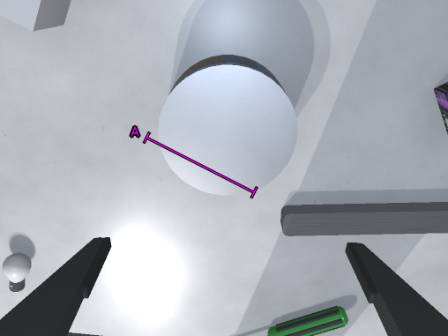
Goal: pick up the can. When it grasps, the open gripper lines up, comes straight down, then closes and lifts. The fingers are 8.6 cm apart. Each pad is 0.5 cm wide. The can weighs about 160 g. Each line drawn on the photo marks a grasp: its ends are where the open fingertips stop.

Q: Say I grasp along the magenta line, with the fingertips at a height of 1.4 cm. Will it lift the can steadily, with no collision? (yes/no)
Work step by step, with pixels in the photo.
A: Open fingertips: [146, 137] and [254, 192]
Way in: clear.
The fingers overlap it by 2.1 cm from their tips.
They meet a corner or a slope.
That's too steep for friction to hold.
Answer: no
